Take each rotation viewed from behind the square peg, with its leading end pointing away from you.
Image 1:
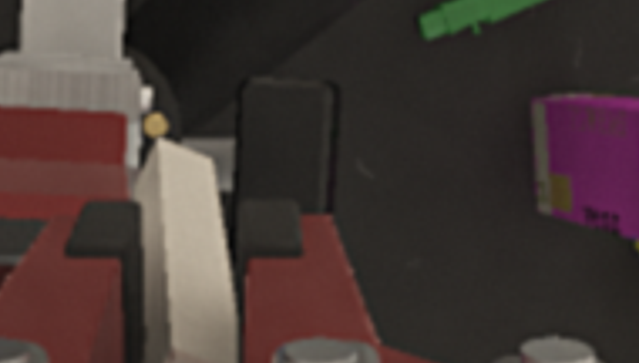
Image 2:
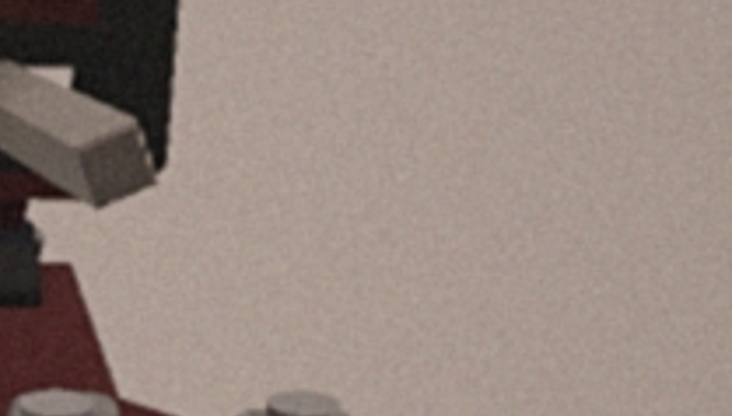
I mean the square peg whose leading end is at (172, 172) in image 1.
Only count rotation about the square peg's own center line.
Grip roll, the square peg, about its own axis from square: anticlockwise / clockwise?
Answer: Clockwise
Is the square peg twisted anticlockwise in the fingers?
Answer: No
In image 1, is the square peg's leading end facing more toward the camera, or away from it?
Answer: Away
